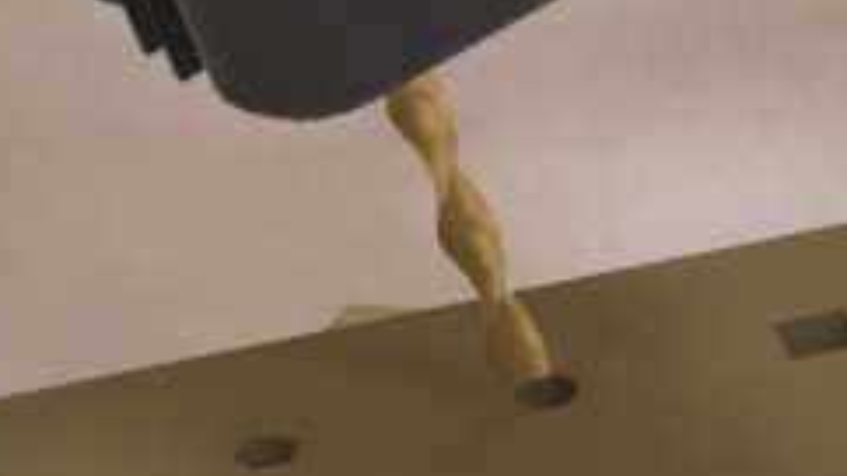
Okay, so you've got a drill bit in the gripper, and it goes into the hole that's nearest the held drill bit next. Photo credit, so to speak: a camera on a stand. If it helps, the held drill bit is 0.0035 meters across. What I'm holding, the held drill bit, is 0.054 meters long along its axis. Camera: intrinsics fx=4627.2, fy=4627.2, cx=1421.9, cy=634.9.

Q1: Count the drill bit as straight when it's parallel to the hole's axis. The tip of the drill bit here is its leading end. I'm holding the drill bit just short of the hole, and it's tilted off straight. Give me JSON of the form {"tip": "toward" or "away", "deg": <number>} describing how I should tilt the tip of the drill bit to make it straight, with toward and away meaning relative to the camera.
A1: {"tip": "toward", "deg": 5}

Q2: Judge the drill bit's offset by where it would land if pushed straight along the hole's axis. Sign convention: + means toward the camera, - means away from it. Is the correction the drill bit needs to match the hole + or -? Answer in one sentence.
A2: The correction is -.

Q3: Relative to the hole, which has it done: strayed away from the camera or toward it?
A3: toward
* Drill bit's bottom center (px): (523, 373)
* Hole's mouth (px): (547, 392)
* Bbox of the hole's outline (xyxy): [514, 375, 579, 409]
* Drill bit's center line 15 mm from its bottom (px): (441, 165)
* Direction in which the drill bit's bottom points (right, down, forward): [0.18, 0.74, 0.65]
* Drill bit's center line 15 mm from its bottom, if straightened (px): (487, 144)
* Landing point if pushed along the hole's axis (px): (527, 400)
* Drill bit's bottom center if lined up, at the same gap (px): (542, 364)
